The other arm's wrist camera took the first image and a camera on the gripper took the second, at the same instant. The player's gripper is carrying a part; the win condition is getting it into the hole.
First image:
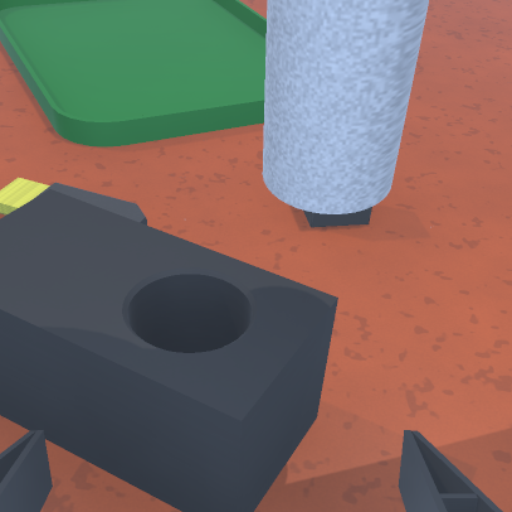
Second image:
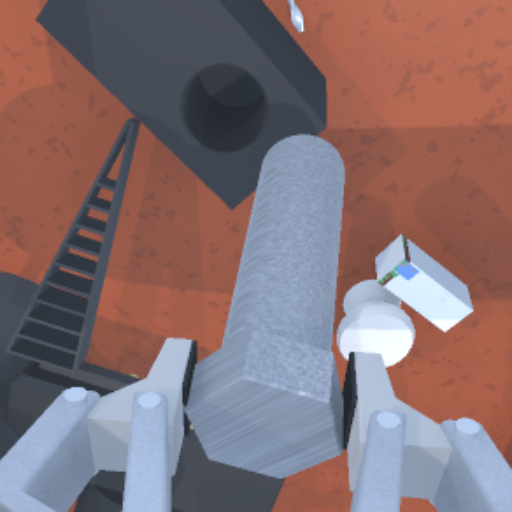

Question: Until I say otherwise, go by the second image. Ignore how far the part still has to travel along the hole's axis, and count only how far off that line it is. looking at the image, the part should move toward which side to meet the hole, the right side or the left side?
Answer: the left side

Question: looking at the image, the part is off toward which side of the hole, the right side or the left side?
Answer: the right side

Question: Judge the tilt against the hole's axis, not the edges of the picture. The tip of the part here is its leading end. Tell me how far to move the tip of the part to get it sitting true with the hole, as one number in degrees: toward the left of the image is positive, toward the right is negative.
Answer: 3°

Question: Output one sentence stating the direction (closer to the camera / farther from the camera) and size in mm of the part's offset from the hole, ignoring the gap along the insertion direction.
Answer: The part is 2.0 mm farther from the camera.

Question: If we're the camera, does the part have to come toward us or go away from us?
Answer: toward us

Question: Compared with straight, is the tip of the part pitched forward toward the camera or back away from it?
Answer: The tip is pitched forward toward the camera.

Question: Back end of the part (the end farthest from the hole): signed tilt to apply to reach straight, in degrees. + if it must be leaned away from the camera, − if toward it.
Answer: -5°
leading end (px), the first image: [327, 175]
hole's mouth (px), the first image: [190, 307]
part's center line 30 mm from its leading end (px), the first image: [345, 18]
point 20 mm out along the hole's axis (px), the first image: [188, 234]
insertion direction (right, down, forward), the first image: [-0.06, 0.70, 0.71]
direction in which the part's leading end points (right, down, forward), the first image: [-0.03, 0.64, 0.77]
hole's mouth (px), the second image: [224, 112]
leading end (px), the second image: [302, 175]
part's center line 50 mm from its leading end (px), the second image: [287, 276]
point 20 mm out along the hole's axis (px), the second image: [218, 137]
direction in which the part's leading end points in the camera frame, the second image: [0.16, -0.78, 0.61]
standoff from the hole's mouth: 3.37 cm
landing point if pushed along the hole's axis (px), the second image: [304, 129]
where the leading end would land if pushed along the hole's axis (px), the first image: [309, 304]

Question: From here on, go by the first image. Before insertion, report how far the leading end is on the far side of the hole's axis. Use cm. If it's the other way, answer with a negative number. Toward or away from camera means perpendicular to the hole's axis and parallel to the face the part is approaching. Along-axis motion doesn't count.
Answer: 0.38

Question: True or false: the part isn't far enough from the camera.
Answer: False

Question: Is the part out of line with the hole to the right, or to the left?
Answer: right

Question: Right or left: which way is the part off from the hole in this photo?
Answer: It's off to the right.
